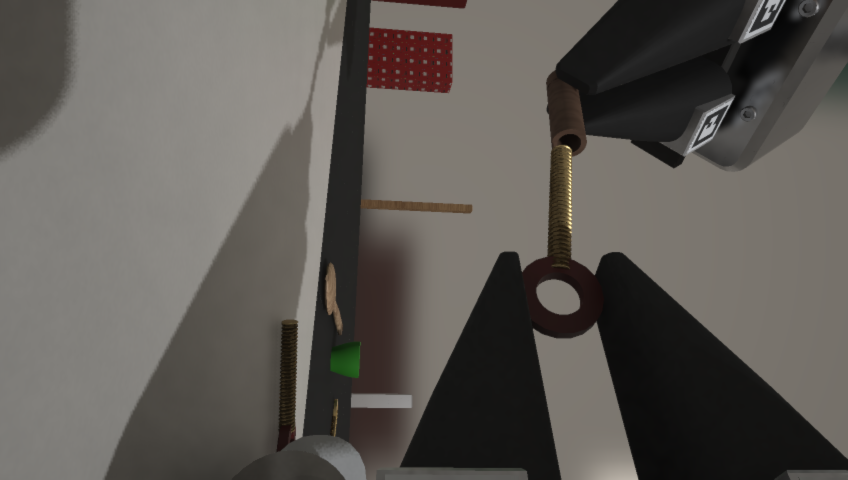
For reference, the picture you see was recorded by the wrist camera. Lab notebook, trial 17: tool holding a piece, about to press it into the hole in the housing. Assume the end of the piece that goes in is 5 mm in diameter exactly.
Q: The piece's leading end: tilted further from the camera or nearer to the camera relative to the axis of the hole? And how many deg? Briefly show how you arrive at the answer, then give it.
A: Leading end at (561, 151)
30 mm back along its center line: (559, 258)
If it were straight, that would be at (571, 242)
The difference has a component of 15.7 px further from the camera
At about 3.34 px/mm, that's 15.7 / 3.34 = 4.7 mm
Its rear end leans asin(4.7 / 30) = 9° that way, so its leading end points nearer to the camera
=> Nearer, 9°
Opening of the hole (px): (569, 143)
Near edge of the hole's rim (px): (567, 134)
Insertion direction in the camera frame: [0.12, -0.72, 0.68]
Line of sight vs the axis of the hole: 36°
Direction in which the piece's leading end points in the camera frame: [0.16, -0.83, 0.54]
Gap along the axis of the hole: 3.6 mm
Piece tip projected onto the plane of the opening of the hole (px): (560, 142)
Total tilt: 10°
